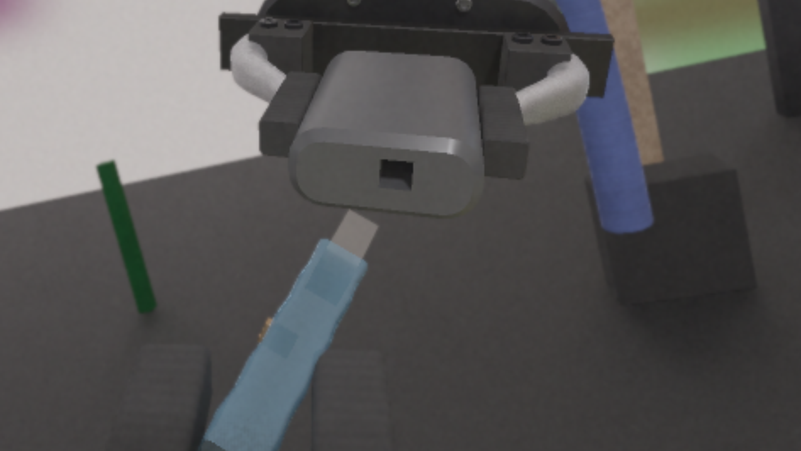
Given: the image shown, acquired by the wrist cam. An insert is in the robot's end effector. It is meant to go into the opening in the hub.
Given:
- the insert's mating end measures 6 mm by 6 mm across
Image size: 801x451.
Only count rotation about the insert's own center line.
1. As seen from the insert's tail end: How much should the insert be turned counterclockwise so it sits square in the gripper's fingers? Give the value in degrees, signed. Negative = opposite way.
19
